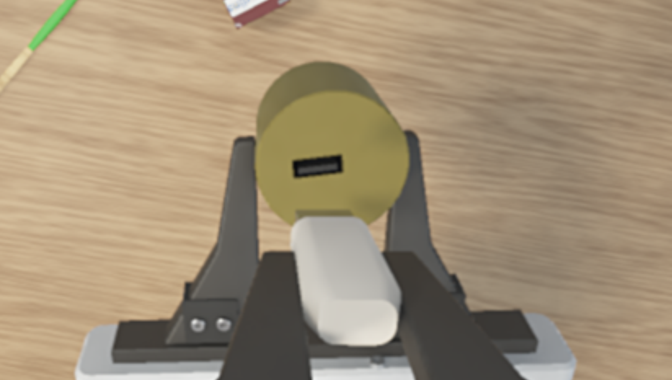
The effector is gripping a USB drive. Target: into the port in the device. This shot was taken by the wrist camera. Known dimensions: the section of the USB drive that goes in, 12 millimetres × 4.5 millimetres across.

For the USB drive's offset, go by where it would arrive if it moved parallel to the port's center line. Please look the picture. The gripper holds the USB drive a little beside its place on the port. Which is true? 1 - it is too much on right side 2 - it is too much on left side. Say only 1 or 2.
2
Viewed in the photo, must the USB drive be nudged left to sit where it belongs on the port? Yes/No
No
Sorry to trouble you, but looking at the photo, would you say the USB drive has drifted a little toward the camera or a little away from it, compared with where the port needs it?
away
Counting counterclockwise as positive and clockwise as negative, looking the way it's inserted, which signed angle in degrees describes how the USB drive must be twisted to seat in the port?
8°
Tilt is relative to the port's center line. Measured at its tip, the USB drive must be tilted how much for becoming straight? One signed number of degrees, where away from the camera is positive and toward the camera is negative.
-4°
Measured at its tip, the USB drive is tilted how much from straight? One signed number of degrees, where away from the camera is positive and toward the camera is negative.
+4°
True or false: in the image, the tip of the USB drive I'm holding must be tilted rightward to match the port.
True
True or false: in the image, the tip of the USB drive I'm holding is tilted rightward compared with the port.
False
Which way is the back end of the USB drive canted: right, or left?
It's canted right.
